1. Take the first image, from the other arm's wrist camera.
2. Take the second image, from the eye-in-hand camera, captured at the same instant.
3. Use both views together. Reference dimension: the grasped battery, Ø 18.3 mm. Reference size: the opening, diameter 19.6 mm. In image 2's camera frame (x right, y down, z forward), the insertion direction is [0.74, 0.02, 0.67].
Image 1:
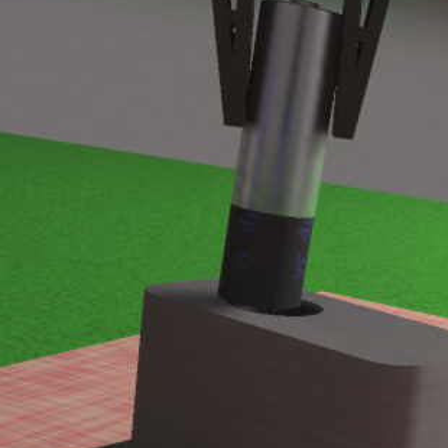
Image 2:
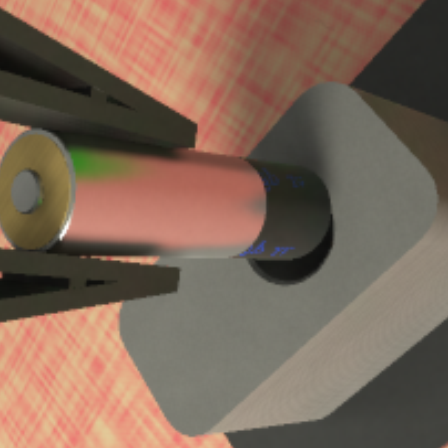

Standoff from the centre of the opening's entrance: 1 mm
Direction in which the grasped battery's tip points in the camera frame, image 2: [0.74, -0.03, 0.67]

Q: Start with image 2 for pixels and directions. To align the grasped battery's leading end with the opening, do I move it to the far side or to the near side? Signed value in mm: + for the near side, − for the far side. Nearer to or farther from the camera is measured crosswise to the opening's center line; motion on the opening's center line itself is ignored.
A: 0

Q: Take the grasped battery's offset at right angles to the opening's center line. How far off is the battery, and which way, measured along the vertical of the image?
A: 4 mm toward the top
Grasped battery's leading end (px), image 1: [258, 300]
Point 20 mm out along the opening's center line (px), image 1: [285, 217]
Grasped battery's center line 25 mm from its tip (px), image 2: [208, 206]
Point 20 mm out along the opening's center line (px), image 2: [223, 223]
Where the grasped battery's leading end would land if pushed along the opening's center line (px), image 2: [291, 212]
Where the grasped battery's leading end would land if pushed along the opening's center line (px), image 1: [258, 302]
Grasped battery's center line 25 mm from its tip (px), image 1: [275, 190]
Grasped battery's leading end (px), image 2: [290, 212]

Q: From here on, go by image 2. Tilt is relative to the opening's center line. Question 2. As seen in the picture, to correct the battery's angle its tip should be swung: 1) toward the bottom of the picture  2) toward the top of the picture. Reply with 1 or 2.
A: 1

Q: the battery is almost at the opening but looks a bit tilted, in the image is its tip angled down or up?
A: its tip is angled up.
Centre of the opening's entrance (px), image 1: [275, 304]
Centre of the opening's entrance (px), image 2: [286, 231]
